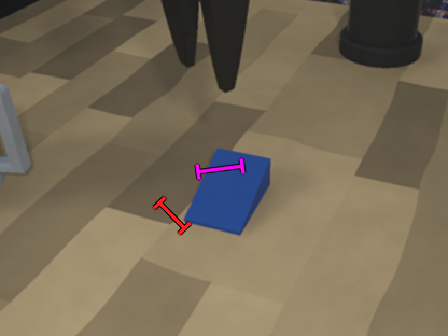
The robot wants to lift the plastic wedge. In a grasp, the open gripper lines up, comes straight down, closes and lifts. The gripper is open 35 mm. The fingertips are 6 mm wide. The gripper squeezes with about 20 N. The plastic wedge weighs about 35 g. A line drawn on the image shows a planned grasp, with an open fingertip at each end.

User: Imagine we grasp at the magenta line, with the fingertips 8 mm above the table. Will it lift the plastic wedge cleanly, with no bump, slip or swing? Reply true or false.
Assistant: false
